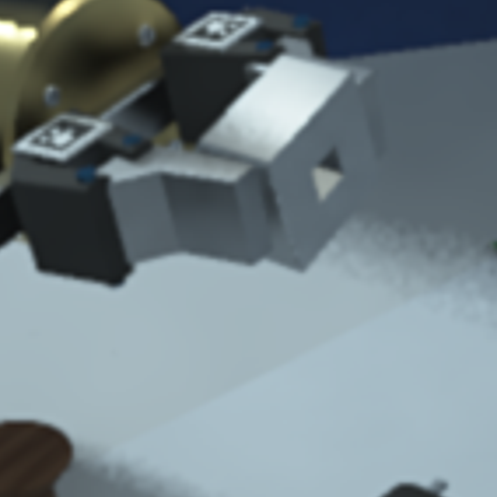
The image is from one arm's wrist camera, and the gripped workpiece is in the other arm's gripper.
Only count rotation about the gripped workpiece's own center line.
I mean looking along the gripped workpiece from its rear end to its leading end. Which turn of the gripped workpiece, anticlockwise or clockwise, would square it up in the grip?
anticlockwise
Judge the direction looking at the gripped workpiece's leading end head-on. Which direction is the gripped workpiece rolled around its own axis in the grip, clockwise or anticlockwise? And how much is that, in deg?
anticlockwise, 12°
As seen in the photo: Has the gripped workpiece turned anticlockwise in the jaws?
yes
